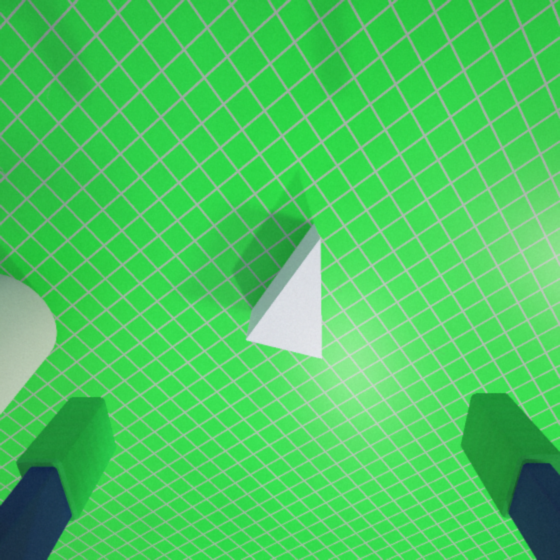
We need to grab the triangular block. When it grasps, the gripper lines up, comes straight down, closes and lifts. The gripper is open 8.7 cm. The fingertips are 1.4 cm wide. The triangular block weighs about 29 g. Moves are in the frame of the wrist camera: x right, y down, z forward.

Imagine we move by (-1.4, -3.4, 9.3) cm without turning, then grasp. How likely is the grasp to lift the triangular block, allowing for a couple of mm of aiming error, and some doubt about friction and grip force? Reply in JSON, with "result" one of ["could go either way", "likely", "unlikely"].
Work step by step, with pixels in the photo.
Open fingertips: (171, 282) and (341, 280)
Their height above the table: 0.7 cm
Way in: clear.
The fingers overlap it by 2.4 cm from their tips.
Width at the pads: 2.5 cm
Once gripped, the pads press on it about 20° from head-on.
Weight: about 29 g
Center of mass: (294, 301), 0.7 cm horizontally from the middle of where it's gripped
The pads can hold that.
Answer: {"result": "likely"}

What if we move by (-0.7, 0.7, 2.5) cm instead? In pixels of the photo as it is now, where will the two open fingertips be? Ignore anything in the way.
(127, 412) and (400, 410)

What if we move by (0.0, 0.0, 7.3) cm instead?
(188, 358) and (379, 356)
